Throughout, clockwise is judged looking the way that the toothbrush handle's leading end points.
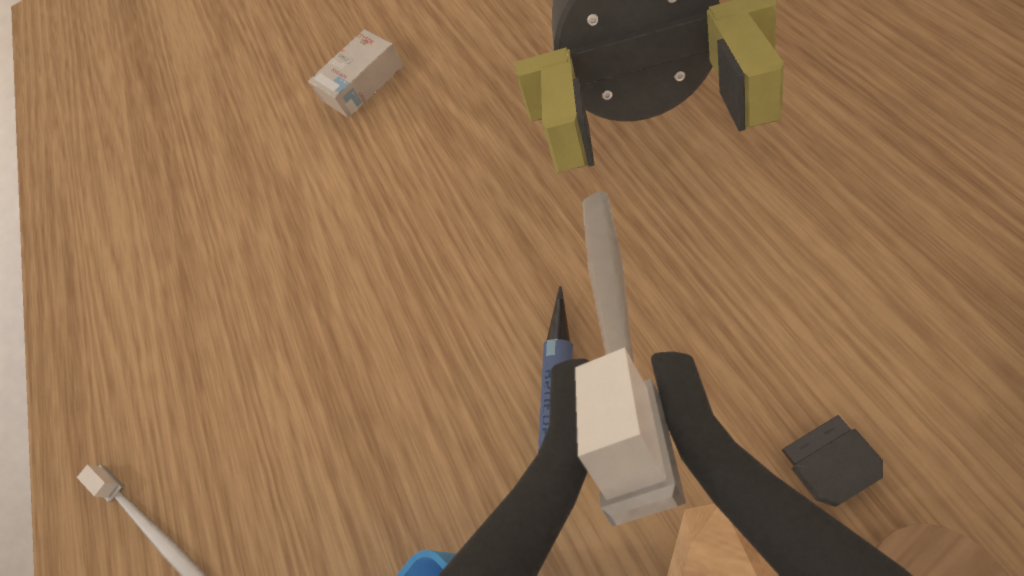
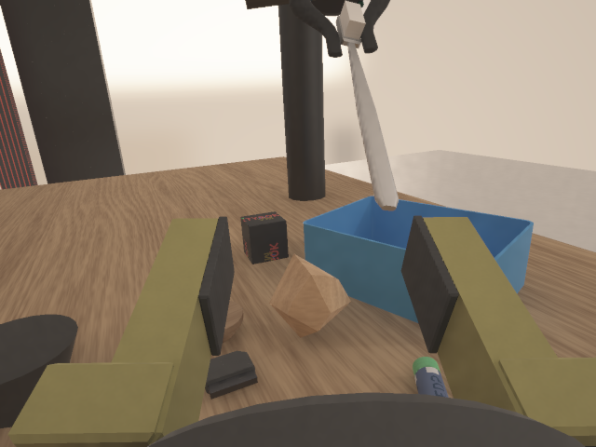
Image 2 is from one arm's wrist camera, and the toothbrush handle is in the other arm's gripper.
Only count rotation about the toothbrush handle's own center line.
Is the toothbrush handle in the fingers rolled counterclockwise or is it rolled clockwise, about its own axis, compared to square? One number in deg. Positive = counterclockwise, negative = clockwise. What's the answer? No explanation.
21
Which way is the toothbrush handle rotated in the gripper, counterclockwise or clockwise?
counterclockwise
